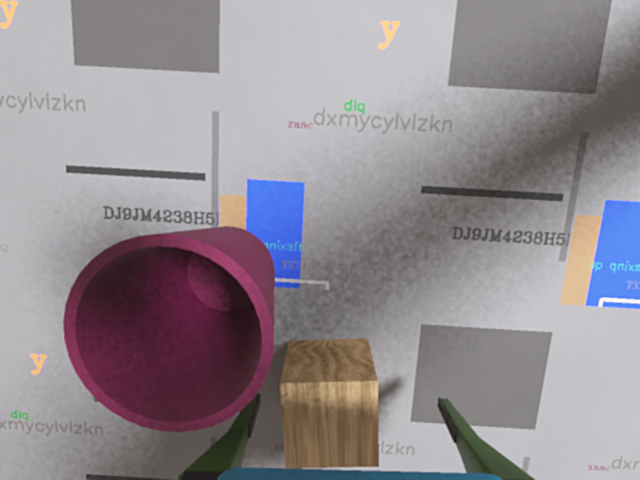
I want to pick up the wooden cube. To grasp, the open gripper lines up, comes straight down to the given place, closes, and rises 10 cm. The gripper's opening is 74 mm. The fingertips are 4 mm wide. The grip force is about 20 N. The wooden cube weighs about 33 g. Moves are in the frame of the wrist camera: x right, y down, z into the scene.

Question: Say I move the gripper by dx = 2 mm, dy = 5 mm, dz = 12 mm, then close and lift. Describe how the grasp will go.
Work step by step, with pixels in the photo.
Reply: Open fingertips: [269, 397] and [434, 400]
Their height above the table: 18 mm
Way in: clear.
The fingers overlap it by 20 mm from their tips.
Width at the pads: 37 mm
Once gripped, the pads press on it head-on.
Weight: about 33 g
Center of mass: [330, 398], 1 mm horizontally from the middle of where it's gripped
The pads can hold that.
Answer: It's held firmly, and lifts cleanly.
